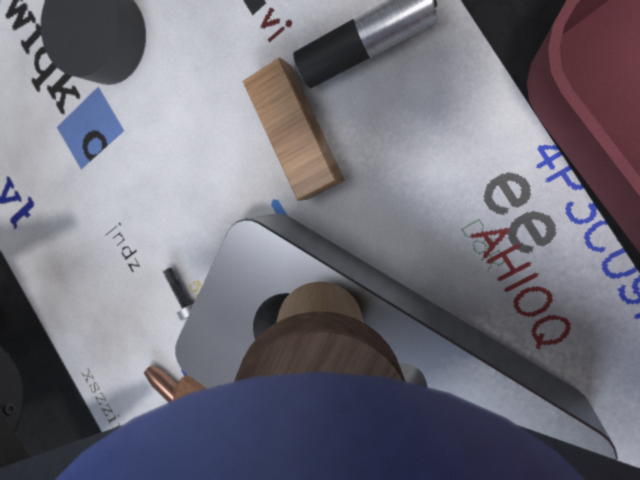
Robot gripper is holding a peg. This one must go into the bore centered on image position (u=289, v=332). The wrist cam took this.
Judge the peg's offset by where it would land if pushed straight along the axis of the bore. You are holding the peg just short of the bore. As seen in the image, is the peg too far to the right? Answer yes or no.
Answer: Yes
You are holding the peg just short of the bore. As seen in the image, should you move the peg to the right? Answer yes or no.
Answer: No
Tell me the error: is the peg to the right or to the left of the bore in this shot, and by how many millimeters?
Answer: To the right, 13.4 millimeters
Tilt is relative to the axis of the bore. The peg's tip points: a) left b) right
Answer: a
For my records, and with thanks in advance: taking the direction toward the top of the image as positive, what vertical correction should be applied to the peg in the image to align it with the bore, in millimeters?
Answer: -6.8 mm
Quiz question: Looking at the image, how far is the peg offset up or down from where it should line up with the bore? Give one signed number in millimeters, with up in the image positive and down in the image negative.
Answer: +6.8 mm
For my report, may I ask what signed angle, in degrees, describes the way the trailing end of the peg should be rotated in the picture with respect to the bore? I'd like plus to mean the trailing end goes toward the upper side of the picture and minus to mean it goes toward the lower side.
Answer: +3°
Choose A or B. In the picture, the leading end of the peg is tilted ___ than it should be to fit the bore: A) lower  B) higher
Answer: B
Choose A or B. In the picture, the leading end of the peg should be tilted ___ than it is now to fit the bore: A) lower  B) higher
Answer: A
